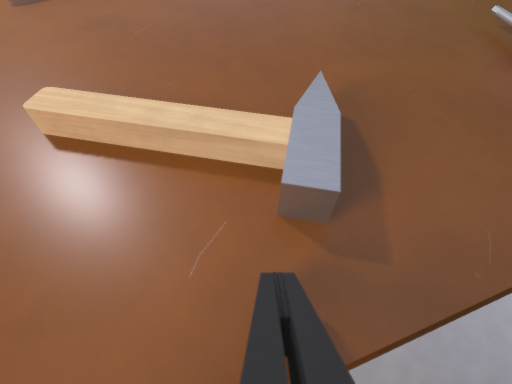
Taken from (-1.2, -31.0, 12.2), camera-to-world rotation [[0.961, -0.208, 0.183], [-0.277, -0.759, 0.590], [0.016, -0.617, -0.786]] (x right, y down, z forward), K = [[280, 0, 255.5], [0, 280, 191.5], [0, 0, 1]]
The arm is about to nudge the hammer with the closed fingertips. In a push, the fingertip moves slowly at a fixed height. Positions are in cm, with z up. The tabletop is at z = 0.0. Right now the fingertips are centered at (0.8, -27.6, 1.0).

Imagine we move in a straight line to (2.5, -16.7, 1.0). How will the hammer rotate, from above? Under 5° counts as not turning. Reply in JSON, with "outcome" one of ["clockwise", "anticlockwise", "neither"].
{"outcome": "clockwise"}

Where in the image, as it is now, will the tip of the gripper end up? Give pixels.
(247, 118)

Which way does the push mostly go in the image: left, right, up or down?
up

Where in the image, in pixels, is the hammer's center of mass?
(295, 144)
